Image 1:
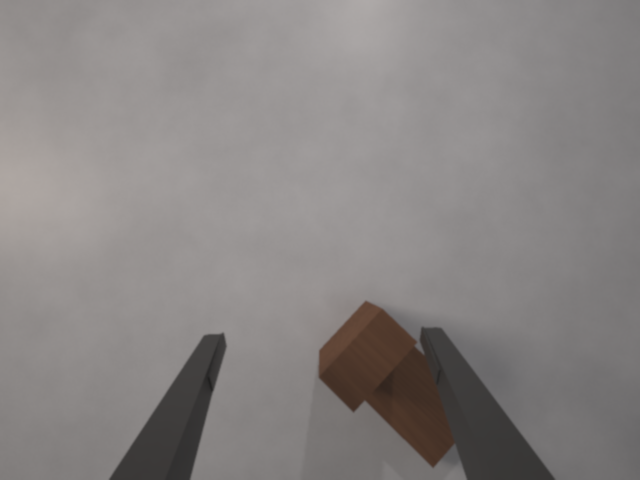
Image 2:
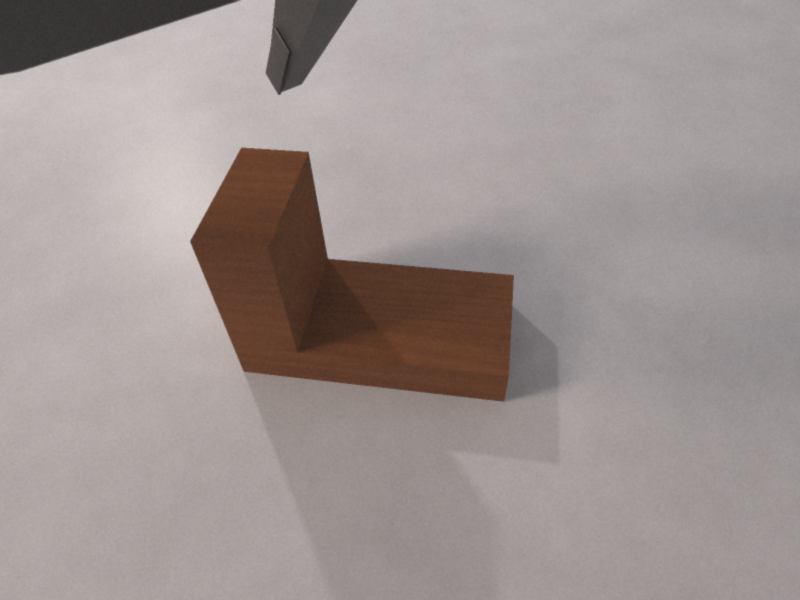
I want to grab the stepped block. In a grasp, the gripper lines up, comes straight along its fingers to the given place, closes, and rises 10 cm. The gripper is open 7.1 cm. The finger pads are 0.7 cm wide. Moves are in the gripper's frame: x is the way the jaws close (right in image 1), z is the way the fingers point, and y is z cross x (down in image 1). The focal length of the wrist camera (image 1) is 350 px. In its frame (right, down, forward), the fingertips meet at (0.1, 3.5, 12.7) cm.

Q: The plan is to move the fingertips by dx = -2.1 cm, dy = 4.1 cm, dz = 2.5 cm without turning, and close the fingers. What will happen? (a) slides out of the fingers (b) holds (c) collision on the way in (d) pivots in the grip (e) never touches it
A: c

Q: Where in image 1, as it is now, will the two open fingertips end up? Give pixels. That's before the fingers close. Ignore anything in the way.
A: (206, 366) and (352, 362)

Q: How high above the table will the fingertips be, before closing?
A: 3.2 cm

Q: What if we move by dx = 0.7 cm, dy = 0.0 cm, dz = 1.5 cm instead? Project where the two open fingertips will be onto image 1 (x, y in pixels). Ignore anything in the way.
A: (250, 311) and (426, 306)

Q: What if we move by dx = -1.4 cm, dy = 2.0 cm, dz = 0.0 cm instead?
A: (198, 378) and (379, 373)

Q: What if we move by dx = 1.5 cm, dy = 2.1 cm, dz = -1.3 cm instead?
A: (268, 407) and (464, 401)
